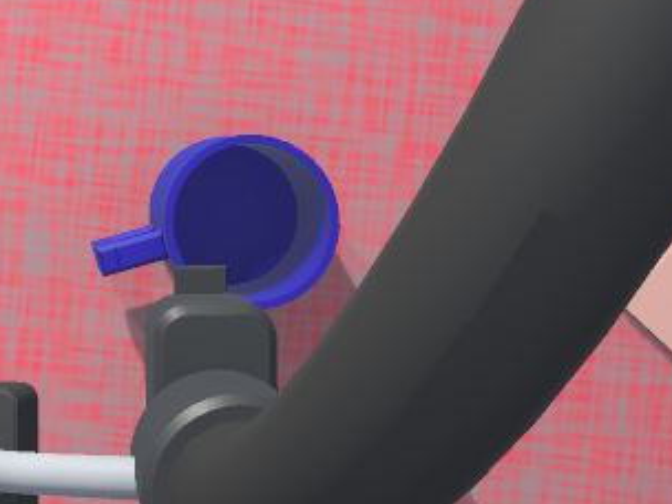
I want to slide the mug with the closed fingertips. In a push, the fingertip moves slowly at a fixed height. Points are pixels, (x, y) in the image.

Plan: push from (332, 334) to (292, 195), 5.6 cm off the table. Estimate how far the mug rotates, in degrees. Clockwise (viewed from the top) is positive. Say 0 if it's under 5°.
-49
